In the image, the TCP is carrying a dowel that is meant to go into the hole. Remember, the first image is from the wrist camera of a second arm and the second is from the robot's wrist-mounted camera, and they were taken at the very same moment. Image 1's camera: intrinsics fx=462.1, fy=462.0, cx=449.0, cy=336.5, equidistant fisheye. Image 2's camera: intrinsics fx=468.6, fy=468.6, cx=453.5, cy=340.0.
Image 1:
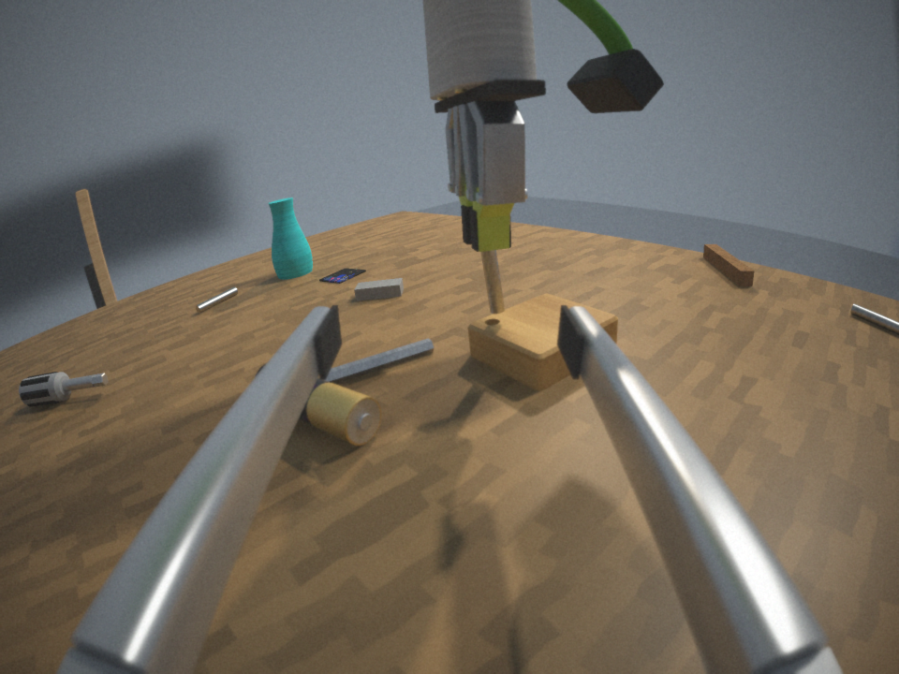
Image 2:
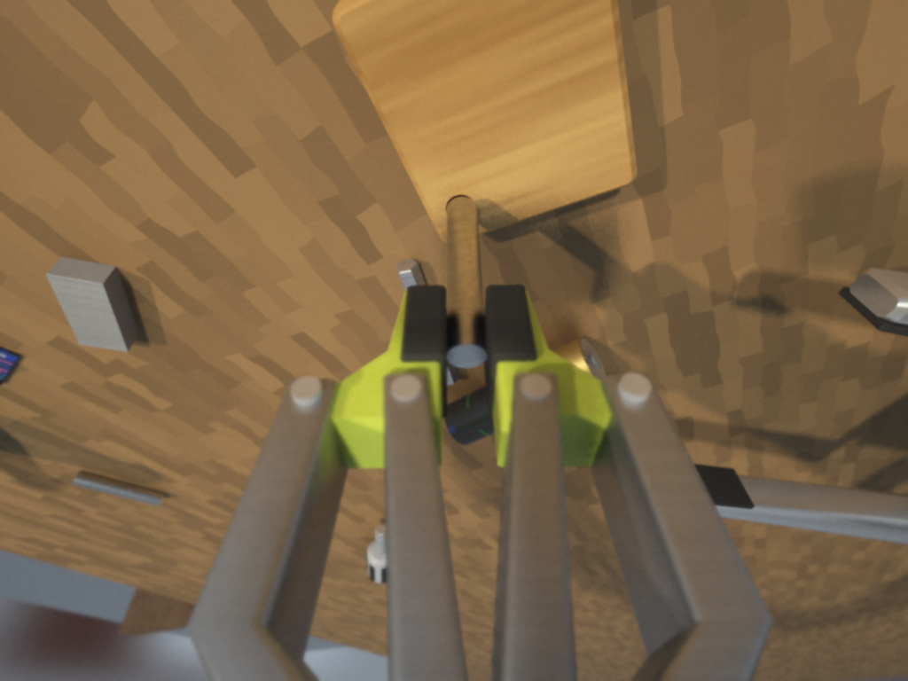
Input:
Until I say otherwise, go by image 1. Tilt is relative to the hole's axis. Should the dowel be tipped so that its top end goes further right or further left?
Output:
right
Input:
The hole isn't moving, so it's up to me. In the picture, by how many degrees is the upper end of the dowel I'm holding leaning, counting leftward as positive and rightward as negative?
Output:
4°
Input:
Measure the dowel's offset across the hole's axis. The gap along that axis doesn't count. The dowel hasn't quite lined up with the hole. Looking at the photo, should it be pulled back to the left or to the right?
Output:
It should be pulled back to the left.
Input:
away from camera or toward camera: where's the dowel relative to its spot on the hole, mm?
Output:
away from camera, 0.8 mm
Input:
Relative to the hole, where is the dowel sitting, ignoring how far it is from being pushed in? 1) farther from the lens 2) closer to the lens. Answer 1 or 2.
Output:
1
